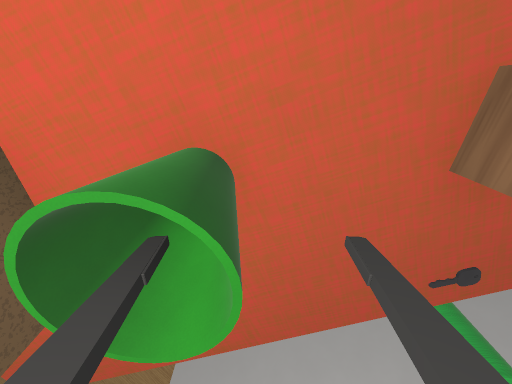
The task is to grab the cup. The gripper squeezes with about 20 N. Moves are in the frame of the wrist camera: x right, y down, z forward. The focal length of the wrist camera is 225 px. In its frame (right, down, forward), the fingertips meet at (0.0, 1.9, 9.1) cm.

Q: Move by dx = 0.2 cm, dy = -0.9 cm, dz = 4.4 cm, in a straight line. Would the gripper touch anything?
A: No
